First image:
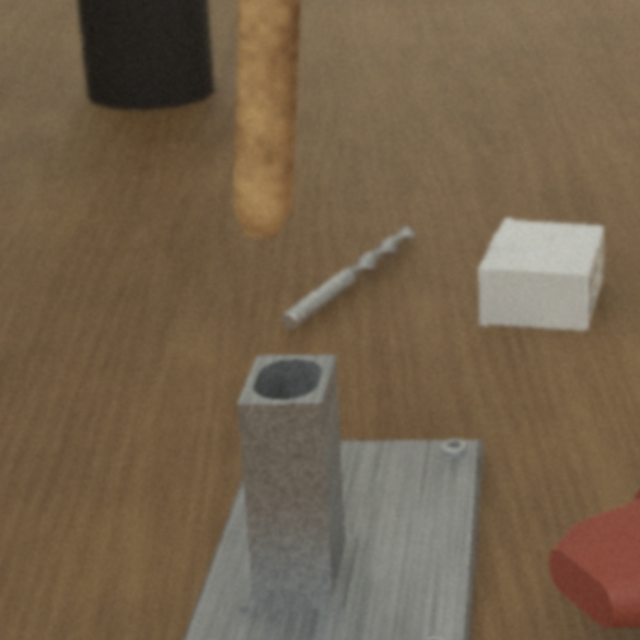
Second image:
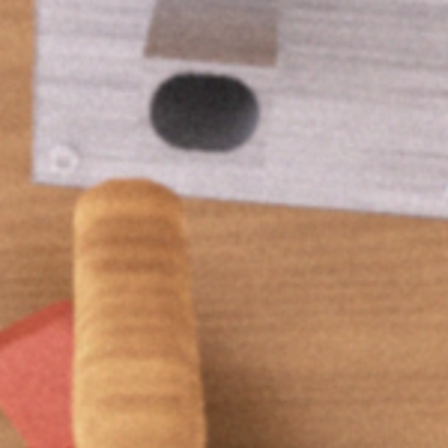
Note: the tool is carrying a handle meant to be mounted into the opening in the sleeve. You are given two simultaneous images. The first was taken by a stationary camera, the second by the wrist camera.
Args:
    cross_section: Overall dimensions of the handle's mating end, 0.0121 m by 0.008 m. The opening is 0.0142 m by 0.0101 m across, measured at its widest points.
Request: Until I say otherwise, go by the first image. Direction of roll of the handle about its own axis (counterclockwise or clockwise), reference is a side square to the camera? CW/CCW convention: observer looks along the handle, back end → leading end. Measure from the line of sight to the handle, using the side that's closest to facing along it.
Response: Clockwise
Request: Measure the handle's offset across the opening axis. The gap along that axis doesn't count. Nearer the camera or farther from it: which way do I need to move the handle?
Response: Farther from it.
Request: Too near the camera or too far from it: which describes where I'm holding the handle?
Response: Too near the camera.
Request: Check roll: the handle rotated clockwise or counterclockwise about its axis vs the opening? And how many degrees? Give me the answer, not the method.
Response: 2° counterclockwise
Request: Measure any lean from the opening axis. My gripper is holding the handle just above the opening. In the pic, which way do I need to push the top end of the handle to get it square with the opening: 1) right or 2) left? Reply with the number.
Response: 2
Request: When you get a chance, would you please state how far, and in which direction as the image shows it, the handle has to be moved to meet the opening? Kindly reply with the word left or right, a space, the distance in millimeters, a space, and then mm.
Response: right 2 mm
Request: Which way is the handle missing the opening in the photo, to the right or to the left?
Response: It's missing it to the left.
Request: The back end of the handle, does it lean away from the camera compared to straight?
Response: Yes
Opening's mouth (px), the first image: (288, 378)
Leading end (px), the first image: (262, 231)
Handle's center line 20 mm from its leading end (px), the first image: (266, 98)
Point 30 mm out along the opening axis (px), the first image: (276, 203)
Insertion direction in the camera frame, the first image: [-0.03, 0.93, 0.36]
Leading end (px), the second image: (128, 196)
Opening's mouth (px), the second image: (204, 113)
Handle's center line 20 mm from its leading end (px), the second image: (133, 295)
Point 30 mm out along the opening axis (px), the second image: (190, 217)
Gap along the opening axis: 28 mm
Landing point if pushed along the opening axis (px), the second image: (148, 101)
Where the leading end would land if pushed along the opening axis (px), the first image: (274, 399)
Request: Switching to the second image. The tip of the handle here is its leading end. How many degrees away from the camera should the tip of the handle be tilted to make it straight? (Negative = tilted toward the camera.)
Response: 4°
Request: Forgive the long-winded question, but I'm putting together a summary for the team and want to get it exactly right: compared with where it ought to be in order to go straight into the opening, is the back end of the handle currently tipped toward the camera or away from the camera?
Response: Away
